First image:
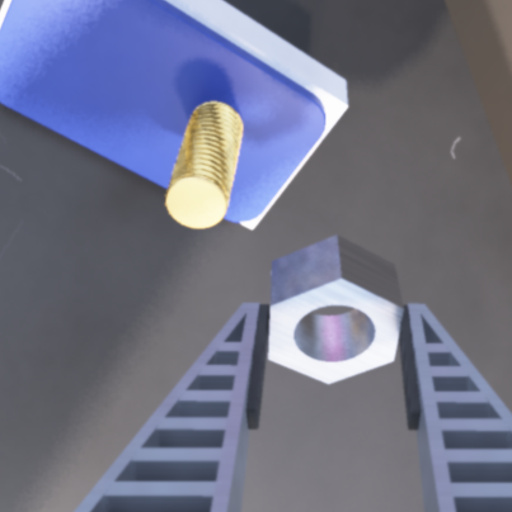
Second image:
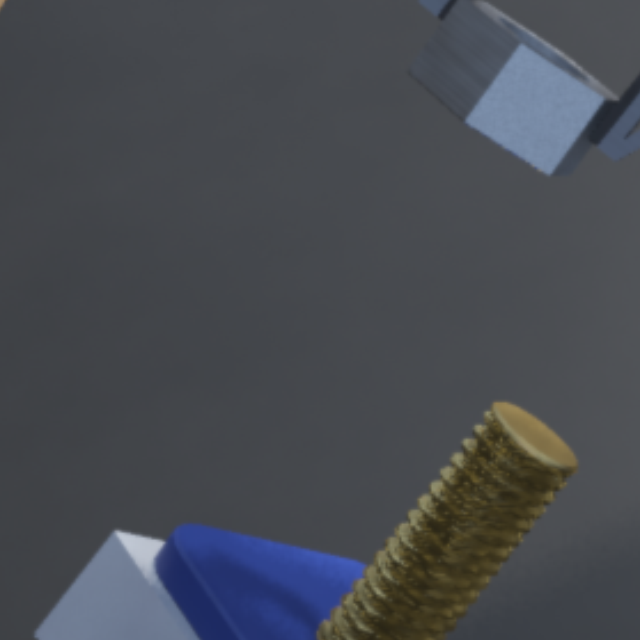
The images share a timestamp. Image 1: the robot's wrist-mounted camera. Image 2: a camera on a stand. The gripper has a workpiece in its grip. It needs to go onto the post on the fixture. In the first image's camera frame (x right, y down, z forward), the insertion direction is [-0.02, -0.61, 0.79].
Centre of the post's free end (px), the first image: [196, 204]
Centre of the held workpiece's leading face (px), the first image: [331, 288]
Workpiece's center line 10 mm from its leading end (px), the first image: [333, 314]
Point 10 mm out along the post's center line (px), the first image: [191, 223]
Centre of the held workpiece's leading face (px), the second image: [489, 125]
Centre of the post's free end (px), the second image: [537, 434]
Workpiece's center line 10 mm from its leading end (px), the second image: [521, 80]
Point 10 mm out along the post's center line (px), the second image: [571, 390]
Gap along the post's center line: 38.4 mm
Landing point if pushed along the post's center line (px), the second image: [359, 291]
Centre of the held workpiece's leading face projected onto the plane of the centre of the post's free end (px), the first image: [329, 206]

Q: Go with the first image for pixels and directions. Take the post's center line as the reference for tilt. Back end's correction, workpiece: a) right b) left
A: b

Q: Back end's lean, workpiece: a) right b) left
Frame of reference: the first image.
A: a

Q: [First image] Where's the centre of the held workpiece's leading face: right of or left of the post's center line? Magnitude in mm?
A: 41.0 mm right

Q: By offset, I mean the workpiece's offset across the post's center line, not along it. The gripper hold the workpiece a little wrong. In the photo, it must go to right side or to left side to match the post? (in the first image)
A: Left side

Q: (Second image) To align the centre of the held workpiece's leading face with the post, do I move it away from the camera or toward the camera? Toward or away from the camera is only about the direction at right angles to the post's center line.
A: Toward

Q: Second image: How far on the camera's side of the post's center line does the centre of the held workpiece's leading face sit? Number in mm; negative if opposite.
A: -4.0
